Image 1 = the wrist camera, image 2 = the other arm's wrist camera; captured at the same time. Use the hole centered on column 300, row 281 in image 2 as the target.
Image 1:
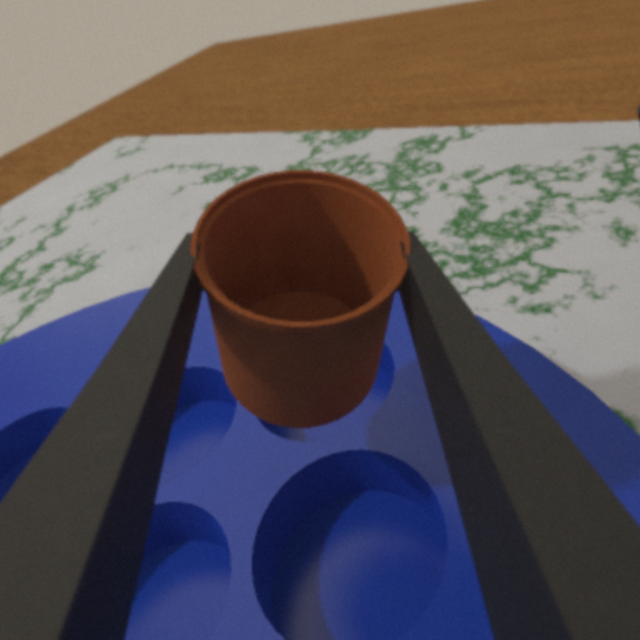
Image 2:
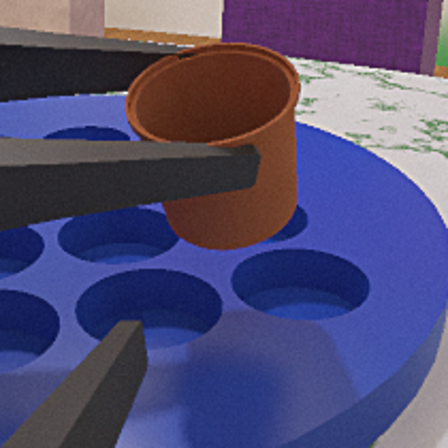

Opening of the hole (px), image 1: x=321, y=377
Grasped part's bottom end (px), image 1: x=300, y=352
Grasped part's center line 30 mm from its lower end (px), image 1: x=300, y=267
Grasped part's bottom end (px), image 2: x=231, y=200
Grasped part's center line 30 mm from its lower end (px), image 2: x=216, y=118
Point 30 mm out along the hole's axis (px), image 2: x=306, y=196
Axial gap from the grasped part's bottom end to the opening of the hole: 31.7 mm
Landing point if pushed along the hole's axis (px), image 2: x=229, y=294
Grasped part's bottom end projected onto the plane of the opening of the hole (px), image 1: x=334, y=442

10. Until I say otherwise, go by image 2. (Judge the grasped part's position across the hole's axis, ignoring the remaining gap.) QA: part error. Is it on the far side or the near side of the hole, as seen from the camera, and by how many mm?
Near side, 9.5 mm

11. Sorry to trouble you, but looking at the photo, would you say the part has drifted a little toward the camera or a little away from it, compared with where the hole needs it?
toward

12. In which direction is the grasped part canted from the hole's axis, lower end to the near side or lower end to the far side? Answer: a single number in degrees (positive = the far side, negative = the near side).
20

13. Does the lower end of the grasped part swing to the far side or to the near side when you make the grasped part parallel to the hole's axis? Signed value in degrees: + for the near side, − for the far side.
20

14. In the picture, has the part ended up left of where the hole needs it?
Yes

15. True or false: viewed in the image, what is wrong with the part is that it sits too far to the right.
False

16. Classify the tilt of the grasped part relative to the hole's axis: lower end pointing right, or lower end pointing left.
Right

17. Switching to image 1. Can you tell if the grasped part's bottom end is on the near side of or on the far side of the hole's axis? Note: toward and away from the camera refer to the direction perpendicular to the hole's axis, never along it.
Near side
